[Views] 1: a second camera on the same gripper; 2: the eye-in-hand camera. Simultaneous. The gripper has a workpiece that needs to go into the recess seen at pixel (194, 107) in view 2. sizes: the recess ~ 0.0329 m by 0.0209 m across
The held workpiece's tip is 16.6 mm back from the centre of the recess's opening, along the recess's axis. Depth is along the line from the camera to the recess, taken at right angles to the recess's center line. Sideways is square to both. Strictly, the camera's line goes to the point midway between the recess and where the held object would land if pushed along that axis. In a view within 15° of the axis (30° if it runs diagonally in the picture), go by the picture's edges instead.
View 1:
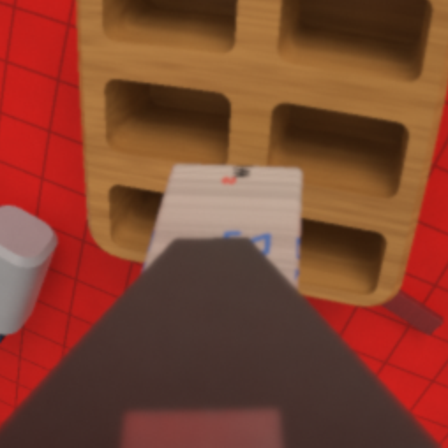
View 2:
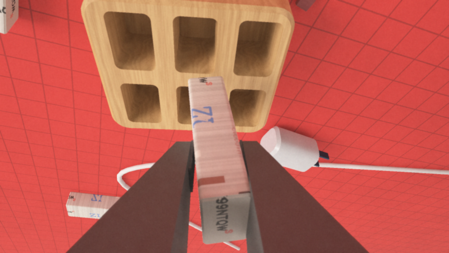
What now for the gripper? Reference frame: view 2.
Swing the workpiece's rear end 6.2° left and 8.9° away from the camera, pivoting on its tip. Roll it 3.9° clockwise, as seen from its rear end. Shift the workpiece 6.5 mm left and 23.1 mm away from the camera. Then guide it straight in.
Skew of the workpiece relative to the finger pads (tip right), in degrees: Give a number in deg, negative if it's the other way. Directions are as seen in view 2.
-6.8
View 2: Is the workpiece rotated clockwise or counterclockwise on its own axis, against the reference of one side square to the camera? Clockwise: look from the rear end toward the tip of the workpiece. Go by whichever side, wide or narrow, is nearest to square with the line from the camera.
clockwise
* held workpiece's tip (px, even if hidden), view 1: [237, 194]
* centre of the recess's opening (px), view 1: [165, 123]
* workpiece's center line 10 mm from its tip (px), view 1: [233, 222]
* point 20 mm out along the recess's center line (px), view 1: [136, 159]
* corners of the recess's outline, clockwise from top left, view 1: [103, 77], [232, 94], [227, 170], [106, 150]
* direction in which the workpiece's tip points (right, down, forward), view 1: [0.10, -0.66, 0.74]
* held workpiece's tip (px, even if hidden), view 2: [206, 100]
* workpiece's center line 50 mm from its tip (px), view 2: [219, 178]
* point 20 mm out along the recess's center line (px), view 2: [192, 133]
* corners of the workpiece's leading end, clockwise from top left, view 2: [189, 78], [221, 76], [221, 119], [193, 122]
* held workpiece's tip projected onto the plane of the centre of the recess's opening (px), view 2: [207, 78]
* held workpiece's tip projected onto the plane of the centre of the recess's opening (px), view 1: [254, 161]
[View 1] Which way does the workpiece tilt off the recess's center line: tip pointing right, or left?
left
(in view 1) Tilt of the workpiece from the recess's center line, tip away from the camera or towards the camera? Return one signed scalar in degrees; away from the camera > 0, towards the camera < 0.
-1.6
